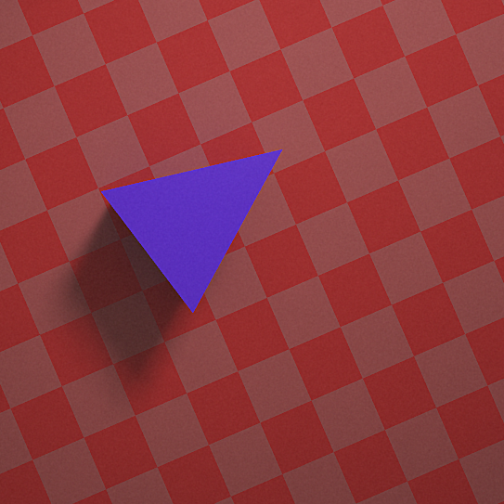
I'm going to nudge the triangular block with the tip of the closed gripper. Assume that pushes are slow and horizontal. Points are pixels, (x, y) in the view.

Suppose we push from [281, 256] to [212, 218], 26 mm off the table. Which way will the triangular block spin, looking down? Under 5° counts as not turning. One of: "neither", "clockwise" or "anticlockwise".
anticlockwise
